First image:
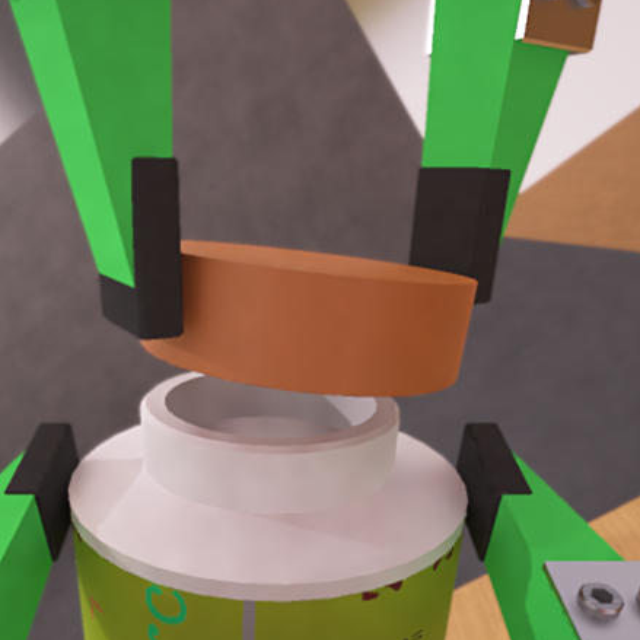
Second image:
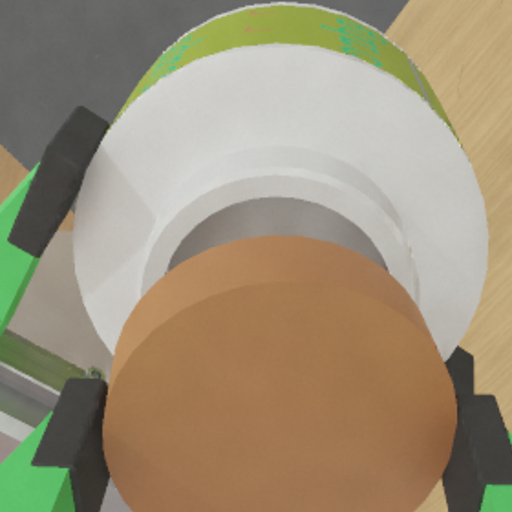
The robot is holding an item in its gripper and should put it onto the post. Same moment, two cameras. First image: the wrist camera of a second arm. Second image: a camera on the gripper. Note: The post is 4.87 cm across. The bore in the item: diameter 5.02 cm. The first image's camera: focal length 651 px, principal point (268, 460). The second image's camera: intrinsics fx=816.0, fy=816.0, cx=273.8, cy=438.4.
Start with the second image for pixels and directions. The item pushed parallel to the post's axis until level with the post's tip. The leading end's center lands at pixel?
(276, 354)
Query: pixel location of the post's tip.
(277, 310)
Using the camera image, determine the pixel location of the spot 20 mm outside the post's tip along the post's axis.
(273, 372)
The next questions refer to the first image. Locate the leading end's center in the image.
(298, 353)
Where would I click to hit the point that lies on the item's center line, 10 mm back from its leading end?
(305, 294)
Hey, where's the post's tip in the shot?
(270, 398)
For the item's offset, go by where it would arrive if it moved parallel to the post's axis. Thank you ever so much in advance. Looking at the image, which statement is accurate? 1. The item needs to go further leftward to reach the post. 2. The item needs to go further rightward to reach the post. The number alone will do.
1
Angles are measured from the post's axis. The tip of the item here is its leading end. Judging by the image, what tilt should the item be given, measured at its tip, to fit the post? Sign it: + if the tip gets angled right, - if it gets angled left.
5°
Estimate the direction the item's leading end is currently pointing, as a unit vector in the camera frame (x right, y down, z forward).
[-0.11, 0.93, 0.35]
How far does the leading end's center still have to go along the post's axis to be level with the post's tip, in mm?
10.7 mm
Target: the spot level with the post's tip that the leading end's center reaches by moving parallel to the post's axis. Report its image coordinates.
(295, 412)
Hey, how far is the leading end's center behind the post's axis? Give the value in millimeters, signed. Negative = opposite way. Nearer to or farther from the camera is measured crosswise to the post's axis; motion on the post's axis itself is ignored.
-7.2
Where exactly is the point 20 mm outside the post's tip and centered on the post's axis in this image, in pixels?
(273, 291)
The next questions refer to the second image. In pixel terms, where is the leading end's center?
(274, 387)
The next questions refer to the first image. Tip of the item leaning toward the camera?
Yes
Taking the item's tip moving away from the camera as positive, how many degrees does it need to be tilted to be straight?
3°
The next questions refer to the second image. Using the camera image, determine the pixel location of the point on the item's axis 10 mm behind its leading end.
(279, 421)
